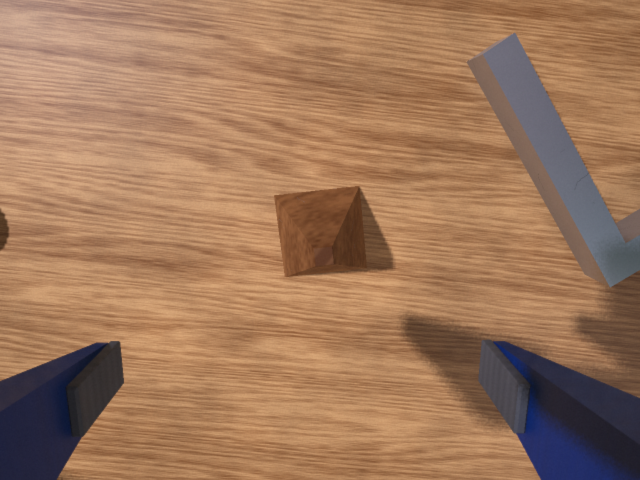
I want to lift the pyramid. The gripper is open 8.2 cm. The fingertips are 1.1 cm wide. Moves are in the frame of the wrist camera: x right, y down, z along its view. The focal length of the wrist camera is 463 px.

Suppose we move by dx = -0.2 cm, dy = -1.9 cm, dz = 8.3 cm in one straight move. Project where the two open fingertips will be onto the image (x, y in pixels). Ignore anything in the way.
(205, 262) and (406, 262)

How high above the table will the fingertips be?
5.1 cm

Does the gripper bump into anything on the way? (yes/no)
no

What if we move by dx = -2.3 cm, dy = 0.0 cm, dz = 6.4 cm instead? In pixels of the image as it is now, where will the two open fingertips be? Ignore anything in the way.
(134, 315) and (357, 315)
